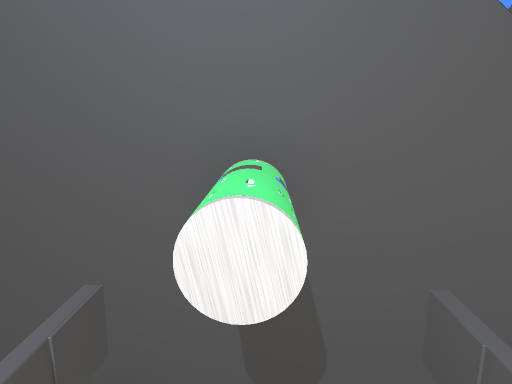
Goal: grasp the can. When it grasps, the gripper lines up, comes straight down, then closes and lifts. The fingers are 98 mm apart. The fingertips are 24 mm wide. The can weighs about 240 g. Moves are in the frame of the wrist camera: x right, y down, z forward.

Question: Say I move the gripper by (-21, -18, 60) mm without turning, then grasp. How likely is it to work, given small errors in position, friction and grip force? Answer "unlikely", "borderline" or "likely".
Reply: likely

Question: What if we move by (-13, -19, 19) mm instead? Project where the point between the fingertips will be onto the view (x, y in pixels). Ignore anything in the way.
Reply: (226, 251)

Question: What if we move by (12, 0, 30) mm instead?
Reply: (292, 294)

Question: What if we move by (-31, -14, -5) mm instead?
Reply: (157, 281)

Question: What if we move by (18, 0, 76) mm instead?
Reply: (295, 269)
